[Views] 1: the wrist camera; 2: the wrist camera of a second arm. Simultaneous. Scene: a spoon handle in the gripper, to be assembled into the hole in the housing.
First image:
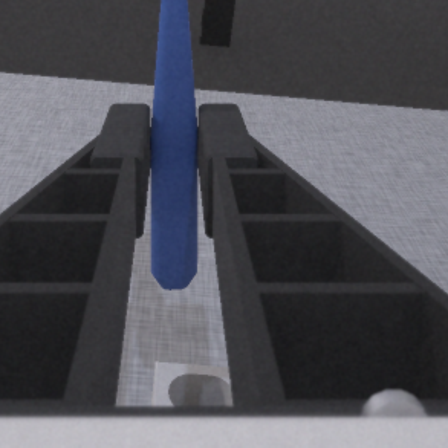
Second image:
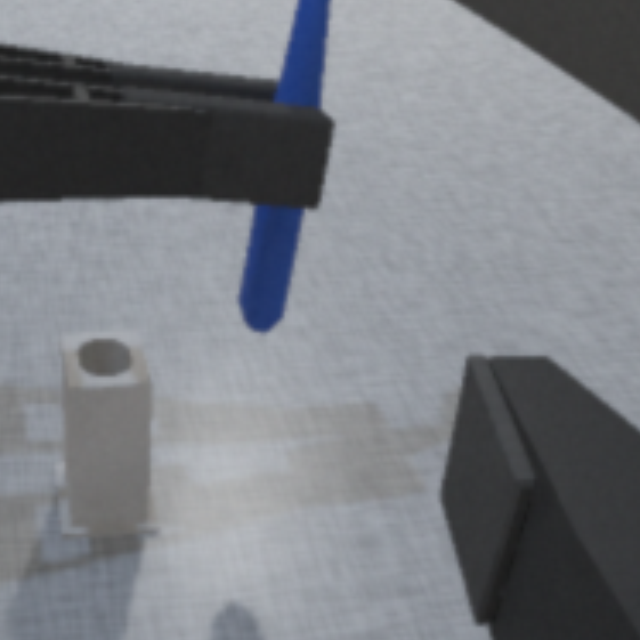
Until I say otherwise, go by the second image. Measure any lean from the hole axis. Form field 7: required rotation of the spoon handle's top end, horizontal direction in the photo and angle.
Left, 6.5°

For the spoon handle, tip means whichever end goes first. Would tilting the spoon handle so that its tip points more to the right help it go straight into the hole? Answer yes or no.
yes

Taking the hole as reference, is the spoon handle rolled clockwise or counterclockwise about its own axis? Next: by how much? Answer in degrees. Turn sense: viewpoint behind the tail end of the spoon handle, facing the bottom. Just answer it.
6.4° counterclockwise

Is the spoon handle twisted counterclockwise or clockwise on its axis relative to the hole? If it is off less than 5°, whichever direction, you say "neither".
Counterclockwise

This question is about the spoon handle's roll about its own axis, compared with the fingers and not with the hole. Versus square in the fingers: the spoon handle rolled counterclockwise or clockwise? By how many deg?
6.4° counterclockwise

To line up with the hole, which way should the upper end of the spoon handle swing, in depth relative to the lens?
Toward the lens

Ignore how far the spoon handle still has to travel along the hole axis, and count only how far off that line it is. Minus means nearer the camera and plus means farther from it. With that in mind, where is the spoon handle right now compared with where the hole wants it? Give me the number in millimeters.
+12.1 mm

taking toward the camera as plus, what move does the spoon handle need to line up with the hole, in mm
+12.1 mm
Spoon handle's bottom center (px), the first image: (174,284)
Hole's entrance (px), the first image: (201,394)
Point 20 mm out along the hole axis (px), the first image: (211,317)
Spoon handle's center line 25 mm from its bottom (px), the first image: (174,195)
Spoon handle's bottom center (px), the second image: (257,325)
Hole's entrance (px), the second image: (104,357)
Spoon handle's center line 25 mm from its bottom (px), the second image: (278,212)
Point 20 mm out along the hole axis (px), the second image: (103,269)
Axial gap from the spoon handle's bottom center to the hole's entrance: 1.6 mm
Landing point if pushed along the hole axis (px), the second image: (257,331)
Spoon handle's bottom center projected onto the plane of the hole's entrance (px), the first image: (173,289)
